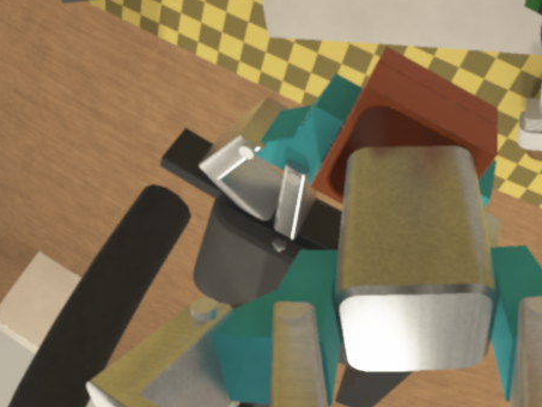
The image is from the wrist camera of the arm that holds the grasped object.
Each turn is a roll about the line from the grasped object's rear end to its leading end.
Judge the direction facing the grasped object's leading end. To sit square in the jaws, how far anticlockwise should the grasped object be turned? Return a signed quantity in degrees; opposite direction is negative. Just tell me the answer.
0

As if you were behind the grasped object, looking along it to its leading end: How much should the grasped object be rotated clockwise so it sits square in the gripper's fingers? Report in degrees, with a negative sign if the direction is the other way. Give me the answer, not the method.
0

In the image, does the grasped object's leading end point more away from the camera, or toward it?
away
